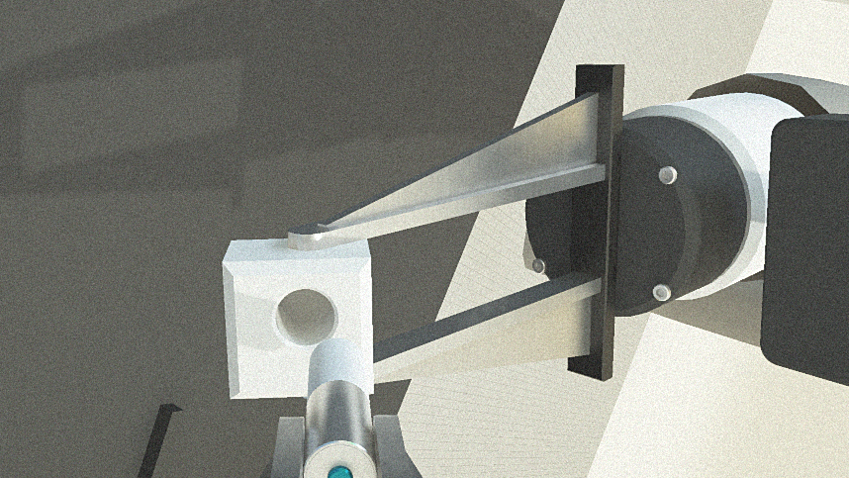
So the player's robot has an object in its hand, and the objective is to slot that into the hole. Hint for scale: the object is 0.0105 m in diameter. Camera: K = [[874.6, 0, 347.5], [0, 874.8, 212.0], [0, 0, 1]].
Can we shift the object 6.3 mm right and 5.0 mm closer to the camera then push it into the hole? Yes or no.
No. That move goes the wrong way. Move the object 6.3 mm left and 5.0 mm closer to the camera. Then push it straight in.

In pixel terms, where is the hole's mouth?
(305, 318)

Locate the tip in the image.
(337, 363)

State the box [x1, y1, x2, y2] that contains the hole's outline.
[275, 290, 334, 346]

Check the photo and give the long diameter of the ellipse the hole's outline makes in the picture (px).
60 px

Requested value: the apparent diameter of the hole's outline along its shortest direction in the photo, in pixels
57 px

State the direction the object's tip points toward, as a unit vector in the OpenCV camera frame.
[-0.02, -0.19, 0.98]

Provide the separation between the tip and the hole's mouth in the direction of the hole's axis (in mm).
11.2 mm

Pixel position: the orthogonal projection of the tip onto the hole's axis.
(303, 338)

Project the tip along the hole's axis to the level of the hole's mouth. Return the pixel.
(336, 342)

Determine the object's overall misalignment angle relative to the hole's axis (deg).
1°
